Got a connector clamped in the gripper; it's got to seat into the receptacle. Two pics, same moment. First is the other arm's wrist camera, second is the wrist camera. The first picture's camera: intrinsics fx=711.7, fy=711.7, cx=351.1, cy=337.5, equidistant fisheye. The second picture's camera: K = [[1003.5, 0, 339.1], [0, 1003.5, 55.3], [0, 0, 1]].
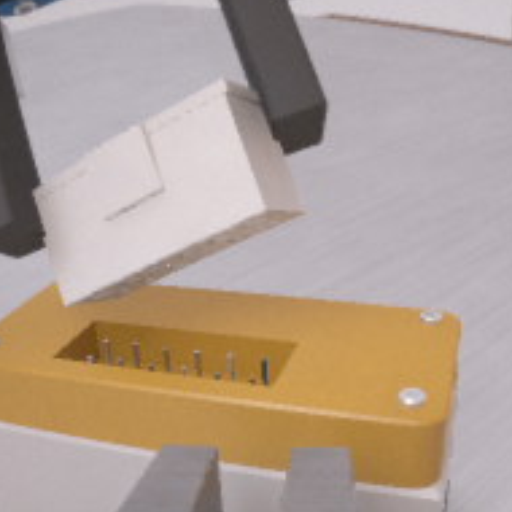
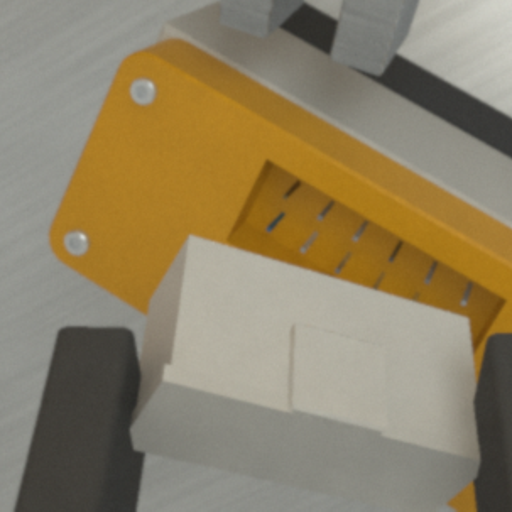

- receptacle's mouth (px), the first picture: (173, 350)
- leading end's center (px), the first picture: (181, 260)
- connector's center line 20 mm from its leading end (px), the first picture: (142, 146)
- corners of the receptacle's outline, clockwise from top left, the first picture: (51, 357), (94, 320), (298, 342), (272, 386)
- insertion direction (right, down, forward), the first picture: [-0.02, 0.89, 0.45]
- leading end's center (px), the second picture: (310, 307)
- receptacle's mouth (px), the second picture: (361, 269)
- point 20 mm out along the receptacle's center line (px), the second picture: (321, 332)
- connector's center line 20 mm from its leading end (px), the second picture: (307, 452)
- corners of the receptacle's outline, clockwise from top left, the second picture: (266, 158), (507, 300), (457, 381), (225, 241)
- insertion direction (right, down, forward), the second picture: [0.27, -0.20, 0.94]
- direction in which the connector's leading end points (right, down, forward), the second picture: [0.00, -0.65, 0.76]
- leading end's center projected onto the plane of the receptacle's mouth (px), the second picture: (343, 259)
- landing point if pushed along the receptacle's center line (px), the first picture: (189, 351)

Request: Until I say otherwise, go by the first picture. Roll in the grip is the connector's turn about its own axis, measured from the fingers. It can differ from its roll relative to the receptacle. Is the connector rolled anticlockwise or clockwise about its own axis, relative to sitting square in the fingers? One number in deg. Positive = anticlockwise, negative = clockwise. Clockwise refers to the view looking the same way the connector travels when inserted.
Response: -24.3

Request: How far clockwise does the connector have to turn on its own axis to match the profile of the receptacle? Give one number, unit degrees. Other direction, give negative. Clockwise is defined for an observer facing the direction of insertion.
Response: -3.5

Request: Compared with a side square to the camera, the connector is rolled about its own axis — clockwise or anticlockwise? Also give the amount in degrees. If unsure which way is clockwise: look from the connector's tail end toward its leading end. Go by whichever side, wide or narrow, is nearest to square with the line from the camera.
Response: clockwise, 30.5°

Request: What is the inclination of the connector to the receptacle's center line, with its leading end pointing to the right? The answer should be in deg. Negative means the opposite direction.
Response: 14.1

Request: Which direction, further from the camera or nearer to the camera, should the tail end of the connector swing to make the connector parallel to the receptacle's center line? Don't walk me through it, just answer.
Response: nearer

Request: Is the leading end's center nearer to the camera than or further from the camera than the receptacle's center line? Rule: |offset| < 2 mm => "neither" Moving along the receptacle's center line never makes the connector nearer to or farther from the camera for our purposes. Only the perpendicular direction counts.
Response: neither

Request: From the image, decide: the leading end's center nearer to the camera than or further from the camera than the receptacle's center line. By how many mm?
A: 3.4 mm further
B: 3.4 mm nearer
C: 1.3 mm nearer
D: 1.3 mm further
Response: C

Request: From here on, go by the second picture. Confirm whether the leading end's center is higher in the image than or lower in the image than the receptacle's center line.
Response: higher

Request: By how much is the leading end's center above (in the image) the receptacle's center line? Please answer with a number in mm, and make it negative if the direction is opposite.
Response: 1.3
